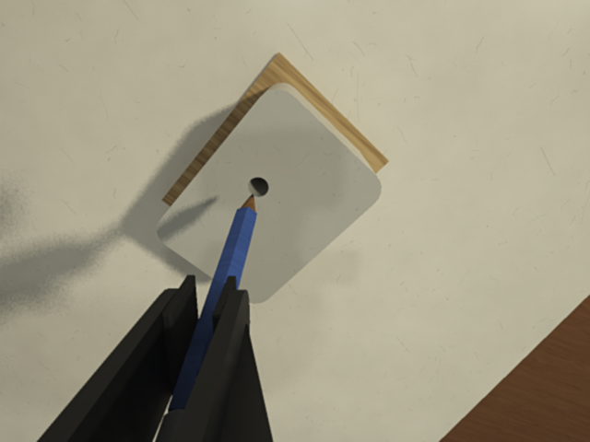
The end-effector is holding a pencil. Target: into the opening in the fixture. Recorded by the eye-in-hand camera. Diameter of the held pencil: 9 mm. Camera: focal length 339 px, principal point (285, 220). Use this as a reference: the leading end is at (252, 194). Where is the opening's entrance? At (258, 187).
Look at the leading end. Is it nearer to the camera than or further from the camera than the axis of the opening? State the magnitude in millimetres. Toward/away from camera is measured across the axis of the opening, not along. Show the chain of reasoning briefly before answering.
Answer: Leading end at (252, 194), opening at (258, 187)
Gap along the axis ≈ 21.1 mm
Pushed straight in, it lands at (257, 178)
Its miss has a component of 7.7 px nearer to the camera
Scale that way ≈ 1.97 px/mm
Offset = 7.7 / 1.97 = 3.9 mm
=> Nearer, 3.9 mm

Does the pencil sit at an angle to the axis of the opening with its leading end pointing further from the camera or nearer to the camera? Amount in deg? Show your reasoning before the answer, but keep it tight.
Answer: If it were straight, the pencil would be seen about 22° from end-on
It's seen about 34° from end-on
Its rear end leans 34 - 22 = 12° further from the camera, so its leading end points nearer to the camera
=> Nearer, 12°

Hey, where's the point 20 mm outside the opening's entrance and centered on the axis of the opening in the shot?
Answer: (253, 202)

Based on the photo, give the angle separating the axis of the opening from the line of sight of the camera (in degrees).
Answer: 21°

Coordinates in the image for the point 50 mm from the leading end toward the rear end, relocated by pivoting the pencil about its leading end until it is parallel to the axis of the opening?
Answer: (232, 257)

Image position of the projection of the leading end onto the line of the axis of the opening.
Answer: (253, 204)
